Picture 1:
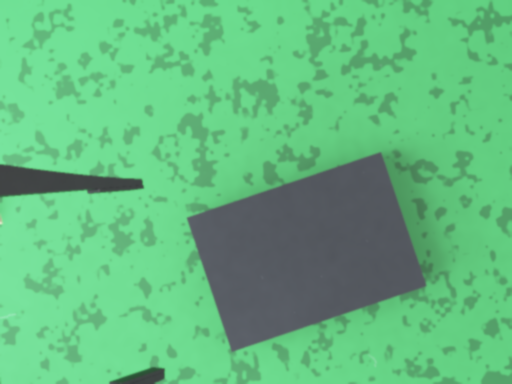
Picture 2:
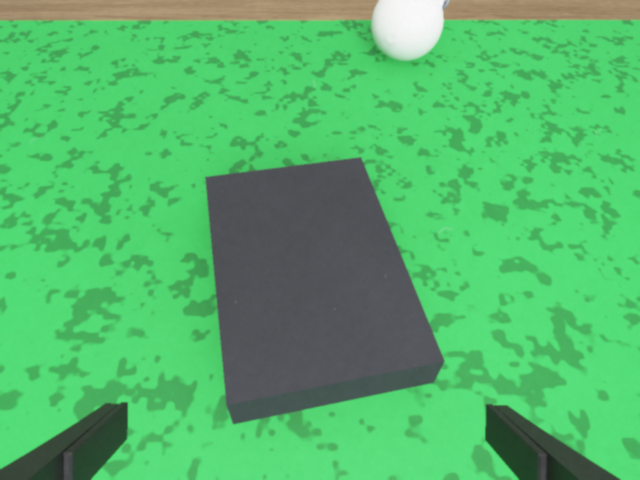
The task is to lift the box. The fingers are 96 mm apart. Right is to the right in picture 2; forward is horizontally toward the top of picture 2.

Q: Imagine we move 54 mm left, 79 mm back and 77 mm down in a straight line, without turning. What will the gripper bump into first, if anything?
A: The table
